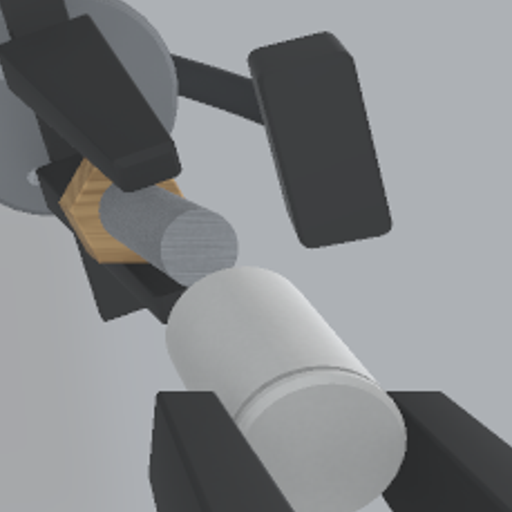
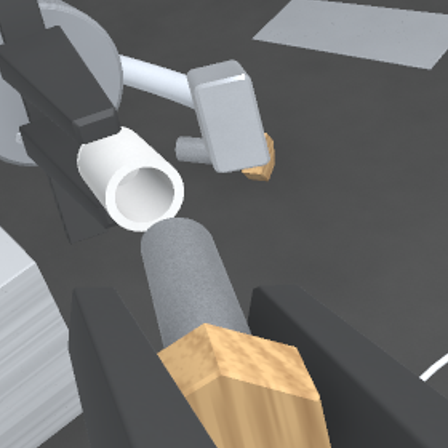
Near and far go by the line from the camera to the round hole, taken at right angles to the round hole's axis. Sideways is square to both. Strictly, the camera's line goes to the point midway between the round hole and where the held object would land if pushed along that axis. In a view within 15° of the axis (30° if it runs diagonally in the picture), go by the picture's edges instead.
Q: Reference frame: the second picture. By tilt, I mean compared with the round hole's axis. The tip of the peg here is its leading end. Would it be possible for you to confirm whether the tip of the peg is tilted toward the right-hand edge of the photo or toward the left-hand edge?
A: It is tilted toward the right-hand edge.
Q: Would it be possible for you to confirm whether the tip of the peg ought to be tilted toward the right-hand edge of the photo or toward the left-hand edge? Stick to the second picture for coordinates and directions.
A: It ought to be tilted toward the left-hand edge.
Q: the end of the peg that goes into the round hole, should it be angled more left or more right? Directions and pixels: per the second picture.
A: left
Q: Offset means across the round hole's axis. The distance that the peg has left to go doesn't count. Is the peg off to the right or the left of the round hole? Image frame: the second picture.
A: It's off to the left.
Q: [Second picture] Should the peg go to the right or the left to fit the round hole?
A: It should go to the right.
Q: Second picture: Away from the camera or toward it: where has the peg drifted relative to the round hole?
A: Toward it
